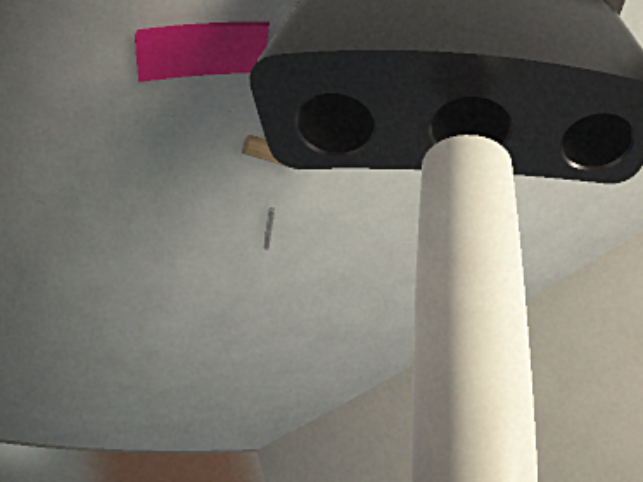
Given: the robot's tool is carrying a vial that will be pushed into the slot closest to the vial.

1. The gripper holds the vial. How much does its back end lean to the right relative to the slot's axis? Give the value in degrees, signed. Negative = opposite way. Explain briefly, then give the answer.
Tip at (466, 164)
50 mm back along its center line: (471, 362)
If it were straight, that would be at (475, 359)
The difference has a component of 4.2 px to the left
At about 5.33 px/mm, that's 4.2 / 5.33 = 0.8 mm
Its back end leans asin(0.8 / 50) = 1° that way, so its tip points to the right
Answer: -1
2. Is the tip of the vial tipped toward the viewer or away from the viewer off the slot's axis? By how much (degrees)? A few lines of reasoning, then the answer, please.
Tip at (466, 164)
50 mm back along its center line: (471, 362)
If it were straight, that would be at (475, 359)
The difference has a component of 2.8 px away from the viewer
At about 1.66 px/mm, that's 2.8 / 1.66 = 1.7 mm
Its back end leans asin(1.7 / 50) = 2° that way, so its tip points toward the viewer
Answer: toward, 2°
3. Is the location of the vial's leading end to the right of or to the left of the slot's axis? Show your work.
Tip at (466, 164), slot at (470, 130)
Gap along the axis ≈ 20.0 mm
Pushed straight in, it lands at (464, 116)
Its miss has a component of 5.2 px to the left
Scale that way ≈ 3.51 px/mm
Offset = 5.2 / 3.51 = 1.5 mm
Answer: left
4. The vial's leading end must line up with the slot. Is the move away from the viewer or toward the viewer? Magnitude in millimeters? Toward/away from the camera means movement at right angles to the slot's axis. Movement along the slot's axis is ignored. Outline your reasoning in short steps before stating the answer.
Tip at (466, 164), slot at (470, 130)
Gap along the axis ≈ 20.0 mm
Pushed straight in, it lands at (464, 116)
Its miss has a component of 13.9 px toward the viewer
Scale that way ≈ 2.66 px/mm
Offset = 13.9 / 2.66 = 5.2 mm
Answer: away, 5.2 mm
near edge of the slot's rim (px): (469, 98)
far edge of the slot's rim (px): (471, 157)
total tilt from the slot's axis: 2°
